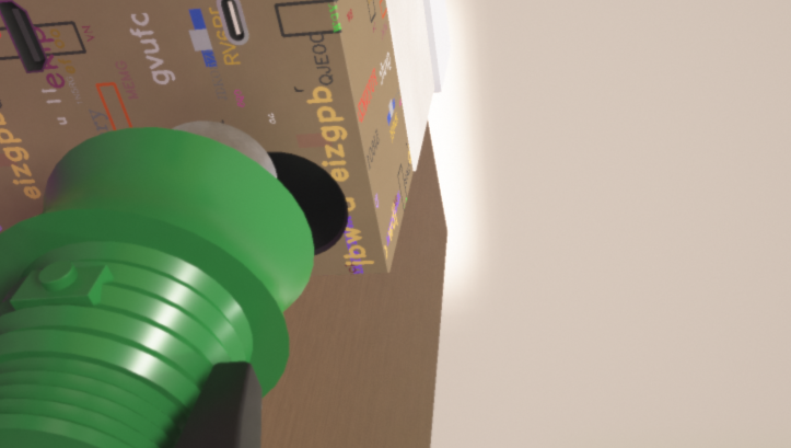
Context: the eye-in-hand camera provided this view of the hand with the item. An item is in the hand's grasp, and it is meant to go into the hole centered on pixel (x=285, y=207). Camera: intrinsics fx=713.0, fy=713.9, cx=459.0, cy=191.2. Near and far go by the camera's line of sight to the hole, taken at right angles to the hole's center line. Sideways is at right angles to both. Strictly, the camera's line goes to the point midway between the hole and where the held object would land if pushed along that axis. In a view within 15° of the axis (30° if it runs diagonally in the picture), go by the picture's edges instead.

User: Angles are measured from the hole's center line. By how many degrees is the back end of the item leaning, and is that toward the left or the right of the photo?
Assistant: 4.6°, toward the right.
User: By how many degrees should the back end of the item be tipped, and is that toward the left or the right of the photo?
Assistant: 4.6°, toward the left.
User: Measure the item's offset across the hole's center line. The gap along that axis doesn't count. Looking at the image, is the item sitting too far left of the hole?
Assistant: Yes
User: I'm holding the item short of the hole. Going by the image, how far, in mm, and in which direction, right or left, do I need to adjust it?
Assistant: 16.5 mm, right
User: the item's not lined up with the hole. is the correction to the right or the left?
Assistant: to the right
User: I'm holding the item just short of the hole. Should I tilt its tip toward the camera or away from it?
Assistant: Away from the camera.
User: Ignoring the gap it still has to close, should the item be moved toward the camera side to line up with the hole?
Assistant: No
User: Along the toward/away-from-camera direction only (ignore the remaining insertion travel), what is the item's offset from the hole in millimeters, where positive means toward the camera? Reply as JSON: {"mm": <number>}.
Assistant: {"mm": 6.4}
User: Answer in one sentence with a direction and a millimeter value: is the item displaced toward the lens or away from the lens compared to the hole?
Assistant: It is displaced 6.4 mm toward the lens.
